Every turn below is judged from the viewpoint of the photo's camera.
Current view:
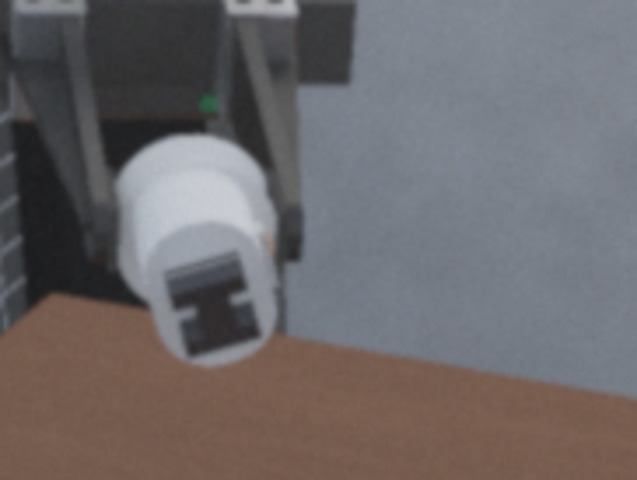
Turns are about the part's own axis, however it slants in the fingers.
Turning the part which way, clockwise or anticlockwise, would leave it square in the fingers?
clockwise

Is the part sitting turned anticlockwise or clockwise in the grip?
anticlockwise
